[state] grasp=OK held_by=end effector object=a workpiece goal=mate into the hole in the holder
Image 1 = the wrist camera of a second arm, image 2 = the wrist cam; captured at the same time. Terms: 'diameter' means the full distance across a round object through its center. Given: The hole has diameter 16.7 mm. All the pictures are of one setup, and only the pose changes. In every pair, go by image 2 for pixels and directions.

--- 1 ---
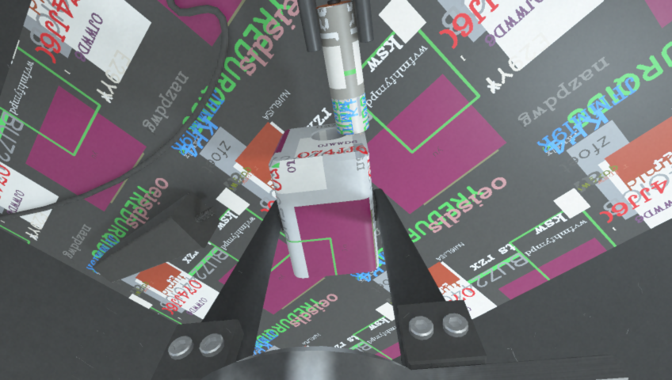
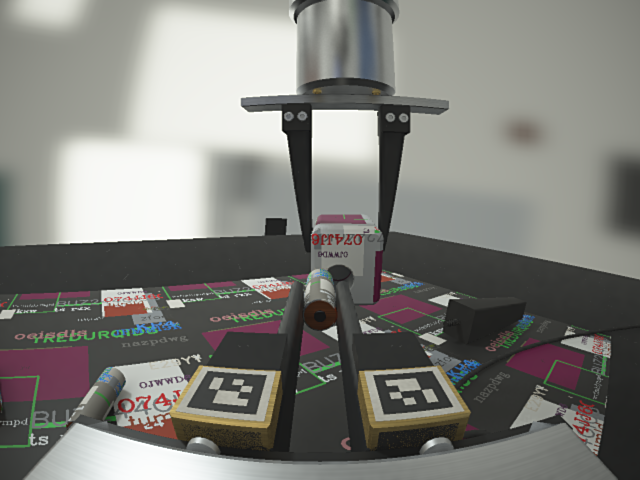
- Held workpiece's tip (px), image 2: [320, 281]
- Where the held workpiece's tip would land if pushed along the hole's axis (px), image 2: [320, 280]
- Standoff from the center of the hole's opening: 0.7 mm

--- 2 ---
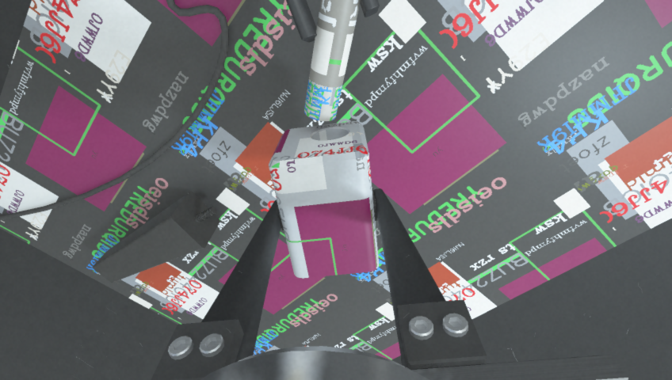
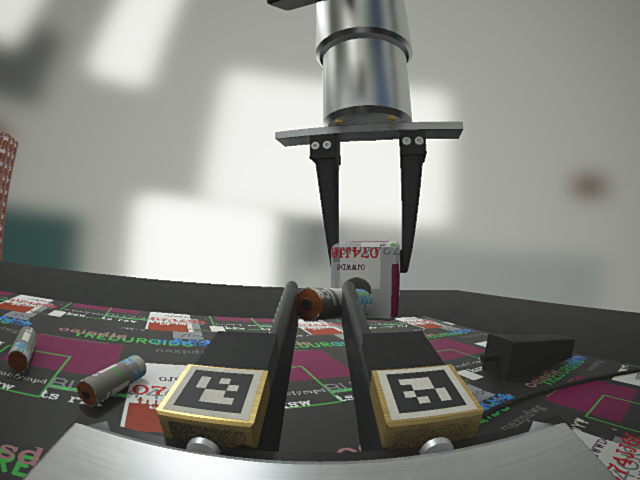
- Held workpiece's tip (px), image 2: [360, 302]
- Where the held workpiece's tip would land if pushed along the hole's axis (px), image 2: [362, 299]
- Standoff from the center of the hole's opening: 8.2 mm
